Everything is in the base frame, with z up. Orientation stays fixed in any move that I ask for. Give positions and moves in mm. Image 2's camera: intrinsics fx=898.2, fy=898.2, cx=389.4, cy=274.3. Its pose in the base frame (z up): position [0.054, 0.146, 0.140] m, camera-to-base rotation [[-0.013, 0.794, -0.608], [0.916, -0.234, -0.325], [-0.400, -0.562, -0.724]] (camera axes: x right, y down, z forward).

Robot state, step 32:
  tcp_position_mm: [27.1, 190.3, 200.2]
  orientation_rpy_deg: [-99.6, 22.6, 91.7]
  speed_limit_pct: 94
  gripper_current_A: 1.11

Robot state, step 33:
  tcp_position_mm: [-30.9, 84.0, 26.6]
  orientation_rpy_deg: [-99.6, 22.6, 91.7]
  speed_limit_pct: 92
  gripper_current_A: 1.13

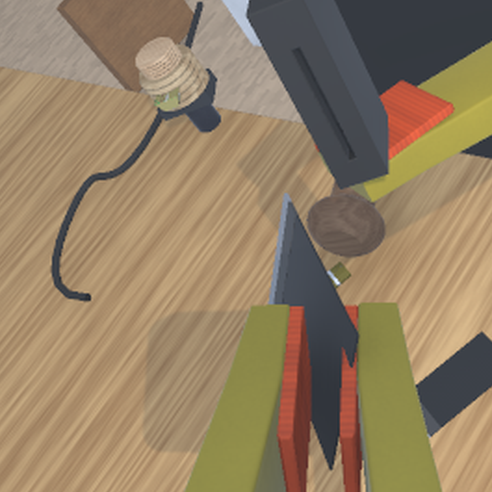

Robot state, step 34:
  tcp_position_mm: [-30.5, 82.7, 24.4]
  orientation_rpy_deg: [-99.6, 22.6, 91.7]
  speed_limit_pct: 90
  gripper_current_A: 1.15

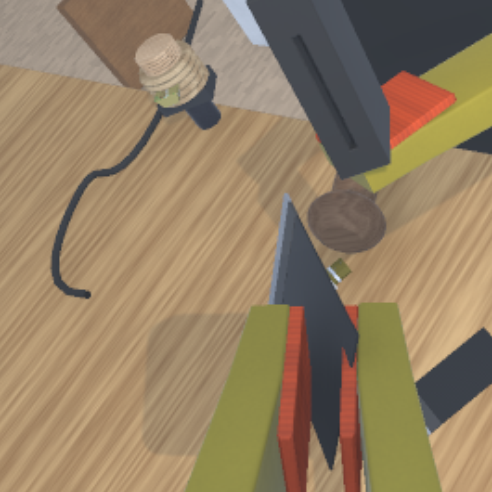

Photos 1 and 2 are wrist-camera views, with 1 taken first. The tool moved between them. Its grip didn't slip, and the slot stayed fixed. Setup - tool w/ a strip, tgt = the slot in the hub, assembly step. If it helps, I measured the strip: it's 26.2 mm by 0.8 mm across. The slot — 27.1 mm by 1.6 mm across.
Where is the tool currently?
[-30.5, 82.7, 24.4]

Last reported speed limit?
90%

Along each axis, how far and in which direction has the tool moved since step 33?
[0.4, -1.3, -2.2]

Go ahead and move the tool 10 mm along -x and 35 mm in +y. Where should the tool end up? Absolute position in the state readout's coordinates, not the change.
[-40.5, 117.7, 24.4]
